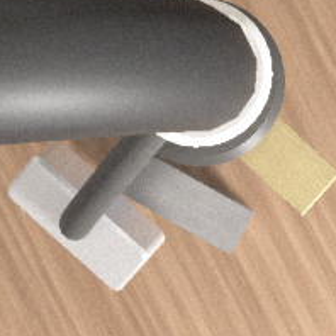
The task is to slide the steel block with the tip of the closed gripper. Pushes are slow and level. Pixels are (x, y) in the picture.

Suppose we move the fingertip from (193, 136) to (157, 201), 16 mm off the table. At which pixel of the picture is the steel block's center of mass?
(184, 199)

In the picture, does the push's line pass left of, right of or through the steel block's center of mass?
Left of it

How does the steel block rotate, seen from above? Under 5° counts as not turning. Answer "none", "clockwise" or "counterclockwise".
counterclockwise
